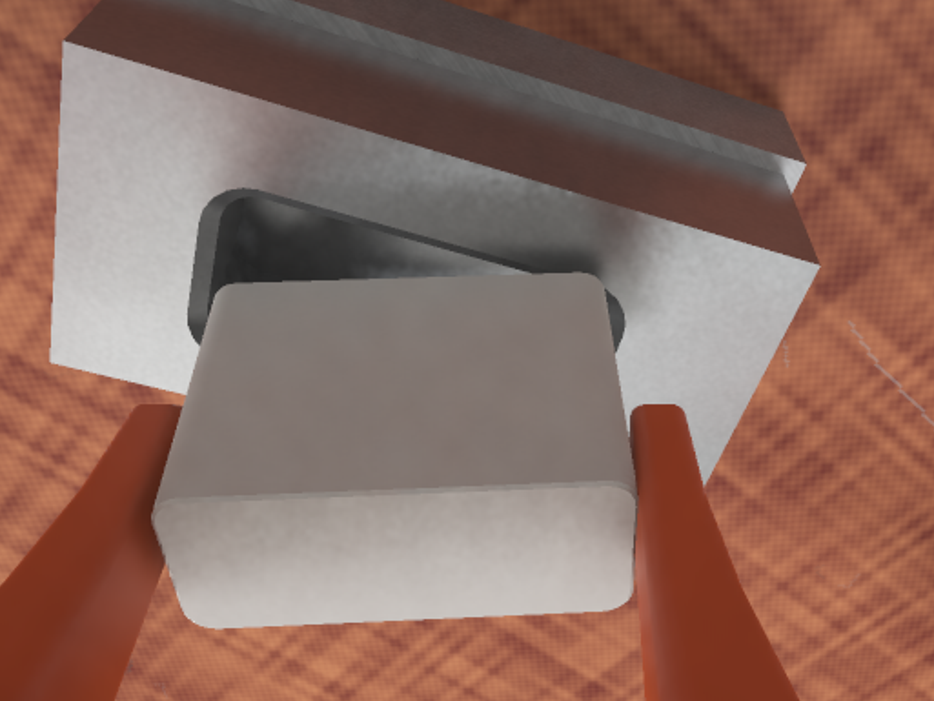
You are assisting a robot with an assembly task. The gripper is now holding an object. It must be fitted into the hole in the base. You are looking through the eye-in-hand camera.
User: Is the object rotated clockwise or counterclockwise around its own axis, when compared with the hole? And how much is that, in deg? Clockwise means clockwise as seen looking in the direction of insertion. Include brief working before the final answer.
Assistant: Across its leading end, its midline runs from [225, 348] to [603, 335]
Matched to the hole, that would run from [222, 298] to [593, 381]
So it's rolled about 18° counterclockwise
=> counterclockwise, 18°
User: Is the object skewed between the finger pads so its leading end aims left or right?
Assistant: left
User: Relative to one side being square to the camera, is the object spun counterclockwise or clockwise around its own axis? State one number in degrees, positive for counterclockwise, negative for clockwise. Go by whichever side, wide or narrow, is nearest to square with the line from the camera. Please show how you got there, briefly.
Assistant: Across its leading end, its midline runs from [225, 348] to [603, 335]
Square to the camera, that would run from [221, 327] to [601, 354]
So it's rolled about 7° counterclockwise
=> 7
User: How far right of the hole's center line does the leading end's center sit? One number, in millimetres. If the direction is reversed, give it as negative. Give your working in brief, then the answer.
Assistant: Leading end at [415, 341], hole at [407, 325]
Gap along the axis ≈ 2.9 mm
Pushed straight in, it lands at [417, 328]
Its miss has a component of 10.4 px right
Scale that way ≈ 8.6 px/mm
Offset = 10.4 / 8.6 = 1.2 mm
=> 1.2
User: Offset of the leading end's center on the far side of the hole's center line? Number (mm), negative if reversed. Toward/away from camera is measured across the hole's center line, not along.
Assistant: 0.2
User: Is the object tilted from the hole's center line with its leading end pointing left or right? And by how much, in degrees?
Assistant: left, 3°
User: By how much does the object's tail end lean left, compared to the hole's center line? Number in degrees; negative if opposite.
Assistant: -3
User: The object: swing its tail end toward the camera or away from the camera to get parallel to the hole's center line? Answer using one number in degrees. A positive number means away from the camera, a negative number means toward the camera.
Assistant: -3
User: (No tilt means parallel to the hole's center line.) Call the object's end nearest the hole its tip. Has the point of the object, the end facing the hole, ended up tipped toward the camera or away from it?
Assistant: Toward the camera
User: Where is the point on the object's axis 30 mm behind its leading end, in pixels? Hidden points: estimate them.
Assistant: [406, 523]
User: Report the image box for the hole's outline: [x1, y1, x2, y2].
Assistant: [199, 195, 619, 435]
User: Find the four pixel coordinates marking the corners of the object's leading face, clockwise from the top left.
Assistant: [208, 282], [605, 269], [601, 394], [240, 408]
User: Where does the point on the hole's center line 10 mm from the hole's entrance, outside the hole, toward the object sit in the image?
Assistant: [400, 373]
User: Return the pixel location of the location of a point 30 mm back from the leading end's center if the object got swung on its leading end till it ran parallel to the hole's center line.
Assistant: [391, 511]
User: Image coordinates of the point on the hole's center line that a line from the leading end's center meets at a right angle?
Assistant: [405, 338]
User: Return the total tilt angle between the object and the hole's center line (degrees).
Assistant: 4°
